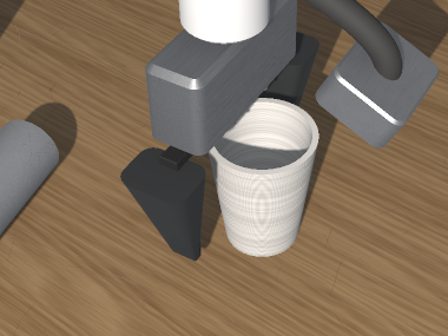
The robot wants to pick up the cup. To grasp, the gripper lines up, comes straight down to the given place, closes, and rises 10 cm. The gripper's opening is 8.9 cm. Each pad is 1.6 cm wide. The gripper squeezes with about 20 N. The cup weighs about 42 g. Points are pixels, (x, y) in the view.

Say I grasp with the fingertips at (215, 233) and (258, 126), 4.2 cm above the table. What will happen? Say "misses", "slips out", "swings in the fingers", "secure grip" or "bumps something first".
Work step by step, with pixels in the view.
Way in: clear.
The fingers overlap it by 3.5 cm from their tips.
Width at the pads: 5.7 cm
Once gripped, the pads press on it about 10° from head-on.
Weight: about 42 g
Center of mass: (262, 185), 1.4 cm horizontally from the middle of where it's gripped
The pads can hold that.
Answer: secure grip
